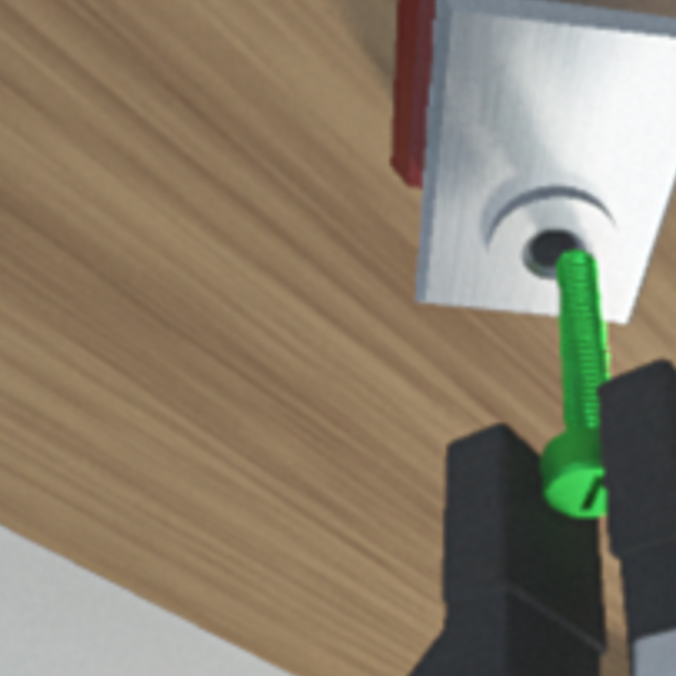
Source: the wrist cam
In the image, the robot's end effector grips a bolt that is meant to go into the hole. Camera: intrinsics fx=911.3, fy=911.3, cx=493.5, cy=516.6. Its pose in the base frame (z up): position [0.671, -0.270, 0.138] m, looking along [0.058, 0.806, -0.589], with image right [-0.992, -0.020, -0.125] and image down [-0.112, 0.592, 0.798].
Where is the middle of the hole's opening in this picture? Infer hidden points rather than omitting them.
[553, 254]

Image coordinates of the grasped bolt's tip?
[577, 265]

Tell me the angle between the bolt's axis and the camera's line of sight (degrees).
44

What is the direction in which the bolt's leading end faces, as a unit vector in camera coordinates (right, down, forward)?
[0.00, -0.86, 0.51]

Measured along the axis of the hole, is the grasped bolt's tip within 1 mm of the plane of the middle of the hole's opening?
yes

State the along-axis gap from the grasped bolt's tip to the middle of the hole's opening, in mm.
0.4

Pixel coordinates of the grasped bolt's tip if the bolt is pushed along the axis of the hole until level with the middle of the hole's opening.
[577, 263]

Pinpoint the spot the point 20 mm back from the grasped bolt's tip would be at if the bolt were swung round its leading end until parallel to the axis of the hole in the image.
[587, 372]

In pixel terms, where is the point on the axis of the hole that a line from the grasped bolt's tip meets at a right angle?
[553, 256]

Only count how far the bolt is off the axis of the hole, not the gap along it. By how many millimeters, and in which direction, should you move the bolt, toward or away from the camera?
1.8 mm toward the camera

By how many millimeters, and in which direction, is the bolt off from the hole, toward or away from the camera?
1.8 mm away from the camera

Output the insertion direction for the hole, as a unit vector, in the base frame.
[0.13, -0.01, -0.99]

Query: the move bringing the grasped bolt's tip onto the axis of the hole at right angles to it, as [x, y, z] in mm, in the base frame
[3.3, -1.3, 0.5]

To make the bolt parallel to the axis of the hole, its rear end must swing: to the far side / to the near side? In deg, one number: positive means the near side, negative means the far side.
+5

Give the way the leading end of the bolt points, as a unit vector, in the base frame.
[0.13, -0.10, -0.99]

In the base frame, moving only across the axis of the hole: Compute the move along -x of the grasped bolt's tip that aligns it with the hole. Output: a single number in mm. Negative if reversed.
-3.3
